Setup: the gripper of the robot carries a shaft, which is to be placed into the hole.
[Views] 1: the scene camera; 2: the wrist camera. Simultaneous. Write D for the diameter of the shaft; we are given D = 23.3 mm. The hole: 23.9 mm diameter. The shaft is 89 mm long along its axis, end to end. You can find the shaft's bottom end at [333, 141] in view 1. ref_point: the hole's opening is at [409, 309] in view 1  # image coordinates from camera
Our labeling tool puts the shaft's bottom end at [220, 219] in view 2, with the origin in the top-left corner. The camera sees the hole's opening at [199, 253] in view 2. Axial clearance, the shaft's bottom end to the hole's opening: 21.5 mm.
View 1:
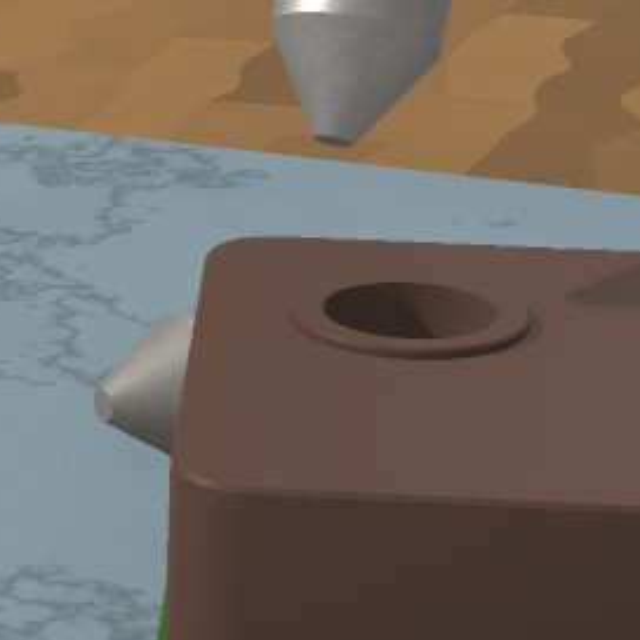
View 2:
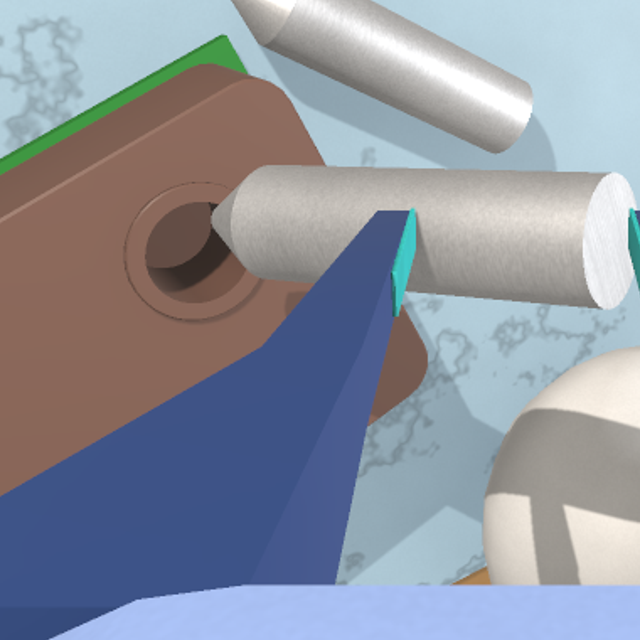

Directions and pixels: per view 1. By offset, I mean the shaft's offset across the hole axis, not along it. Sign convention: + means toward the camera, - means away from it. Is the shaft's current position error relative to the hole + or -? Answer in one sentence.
The error is -.
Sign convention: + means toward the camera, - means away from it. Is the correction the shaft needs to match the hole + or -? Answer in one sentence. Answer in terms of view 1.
The correction is +.
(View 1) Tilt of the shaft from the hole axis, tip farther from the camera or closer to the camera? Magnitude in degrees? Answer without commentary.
closer, 30 deg
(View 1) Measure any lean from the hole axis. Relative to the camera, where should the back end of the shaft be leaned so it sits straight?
Toward the camera
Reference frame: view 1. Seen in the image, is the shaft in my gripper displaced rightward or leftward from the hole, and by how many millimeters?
Leftward, 12 mm
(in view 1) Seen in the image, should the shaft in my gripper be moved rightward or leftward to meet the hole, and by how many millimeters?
Rightward, 12 mm
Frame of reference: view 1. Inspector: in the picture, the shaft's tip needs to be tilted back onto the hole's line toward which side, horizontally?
Right
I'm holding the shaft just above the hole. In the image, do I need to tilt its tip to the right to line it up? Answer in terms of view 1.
Yes
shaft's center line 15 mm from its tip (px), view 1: [356, 34]
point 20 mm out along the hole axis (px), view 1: [419, 166]
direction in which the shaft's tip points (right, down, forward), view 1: [-0.21, 0.97, -0.07]
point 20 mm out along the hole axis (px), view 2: [224, 275]
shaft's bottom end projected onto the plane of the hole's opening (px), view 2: [193, 199]
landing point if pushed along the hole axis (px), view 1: [325, 293]
